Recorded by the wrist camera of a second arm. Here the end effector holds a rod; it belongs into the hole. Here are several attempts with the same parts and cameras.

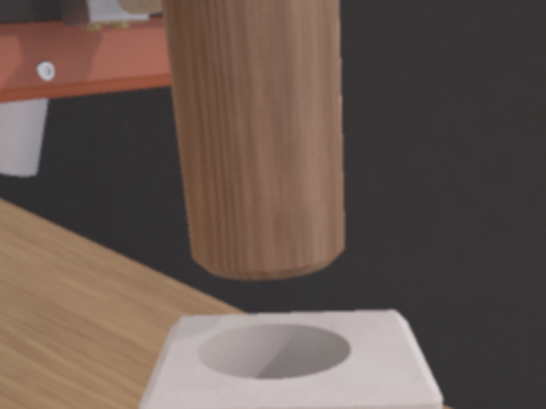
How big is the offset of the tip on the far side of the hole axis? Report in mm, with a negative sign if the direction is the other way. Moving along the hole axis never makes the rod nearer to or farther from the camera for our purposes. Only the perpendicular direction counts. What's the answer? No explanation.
7.9
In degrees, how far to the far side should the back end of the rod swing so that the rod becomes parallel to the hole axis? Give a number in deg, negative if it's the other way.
2
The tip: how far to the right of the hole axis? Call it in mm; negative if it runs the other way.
-0.3
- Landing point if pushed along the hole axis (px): (272, 333)
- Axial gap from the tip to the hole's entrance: 13.0 mm

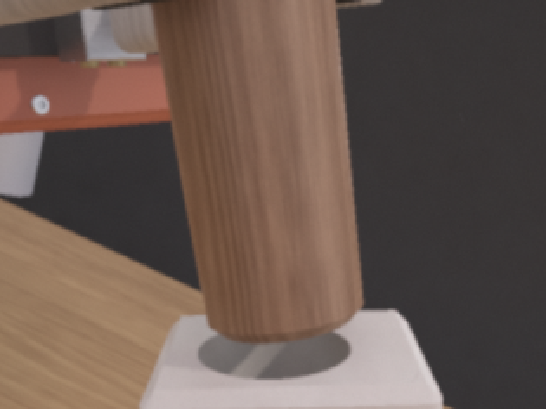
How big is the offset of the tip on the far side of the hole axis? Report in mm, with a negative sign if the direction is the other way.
-0.5
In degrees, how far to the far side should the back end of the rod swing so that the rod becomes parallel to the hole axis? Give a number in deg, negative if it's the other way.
-4
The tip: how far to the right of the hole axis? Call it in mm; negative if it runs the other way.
2.2
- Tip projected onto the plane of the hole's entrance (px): (287, 349)
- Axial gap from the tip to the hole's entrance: 4.7 mm

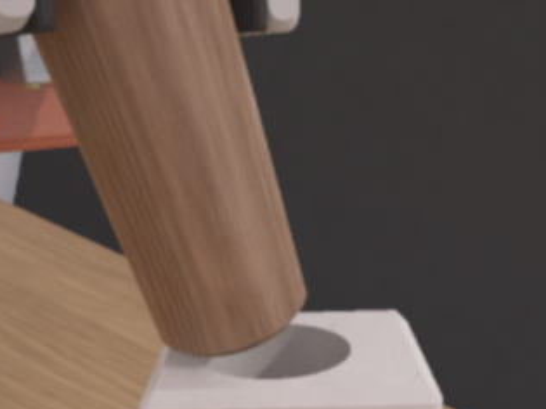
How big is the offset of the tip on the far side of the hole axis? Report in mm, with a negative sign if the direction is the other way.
3.5
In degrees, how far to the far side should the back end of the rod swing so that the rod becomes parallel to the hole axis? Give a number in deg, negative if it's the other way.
11
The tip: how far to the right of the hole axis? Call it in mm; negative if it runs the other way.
-6.4
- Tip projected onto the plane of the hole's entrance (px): (236, 343)
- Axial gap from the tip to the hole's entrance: 4.2 mm

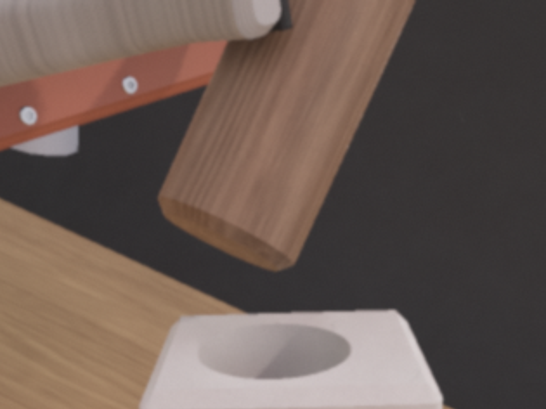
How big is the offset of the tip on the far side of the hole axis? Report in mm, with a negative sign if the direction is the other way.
12.1
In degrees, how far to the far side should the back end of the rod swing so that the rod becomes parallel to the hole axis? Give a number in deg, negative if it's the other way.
-21
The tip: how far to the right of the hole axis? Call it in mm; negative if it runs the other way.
-8.0
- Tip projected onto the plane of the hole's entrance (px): (227, 327)
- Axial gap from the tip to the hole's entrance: 15.3 mm

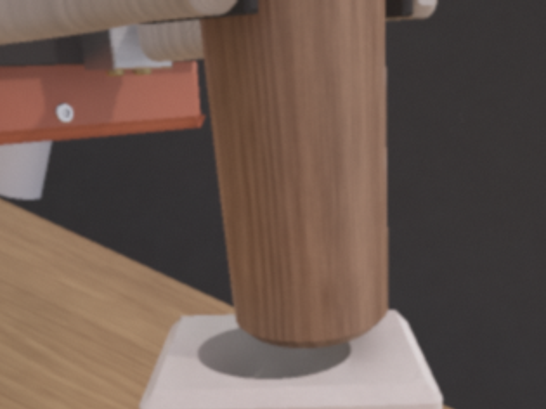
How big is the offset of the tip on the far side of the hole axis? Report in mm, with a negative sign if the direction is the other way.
3.0
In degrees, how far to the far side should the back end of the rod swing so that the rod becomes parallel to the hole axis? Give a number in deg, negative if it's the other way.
3
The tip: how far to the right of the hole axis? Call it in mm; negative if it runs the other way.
6.4
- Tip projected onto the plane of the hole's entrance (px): (312, 341)
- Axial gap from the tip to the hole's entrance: 3.5 mm

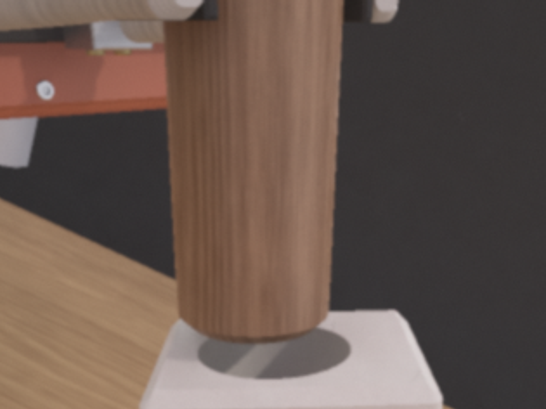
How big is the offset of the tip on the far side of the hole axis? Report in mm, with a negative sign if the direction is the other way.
4.9
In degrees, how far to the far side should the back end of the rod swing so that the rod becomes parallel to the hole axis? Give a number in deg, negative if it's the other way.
1
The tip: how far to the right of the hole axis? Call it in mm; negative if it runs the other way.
-3.3
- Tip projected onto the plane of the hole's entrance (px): (254, 339)
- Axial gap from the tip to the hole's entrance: 3.3 mm

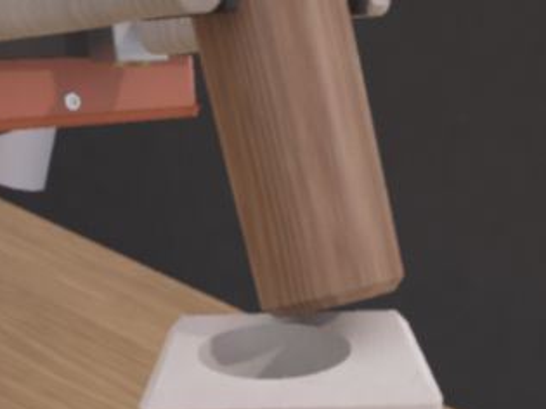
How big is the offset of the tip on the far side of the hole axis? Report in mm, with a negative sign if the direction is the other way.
10.1
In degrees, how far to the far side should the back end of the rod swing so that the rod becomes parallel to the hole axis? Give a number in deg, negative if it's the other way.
-16
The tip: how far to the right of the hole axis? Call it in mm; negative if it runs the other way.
10.5
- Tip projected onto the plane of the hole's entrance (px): (334, 327)
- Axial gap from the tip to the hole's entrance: 4.5 mm

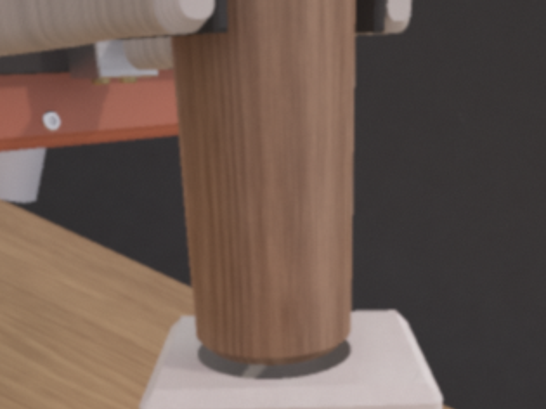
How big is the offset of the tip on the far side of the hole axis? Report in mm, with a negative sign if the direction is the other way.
0.0
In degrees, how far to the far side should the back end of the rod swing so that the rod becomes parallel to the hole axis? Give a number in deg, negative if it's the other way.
0
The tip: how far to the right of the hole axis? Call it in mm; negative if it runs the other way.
0.0
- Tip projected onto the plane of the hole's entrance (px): (274, 348)
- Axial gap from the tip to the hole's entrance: 1.5 mm
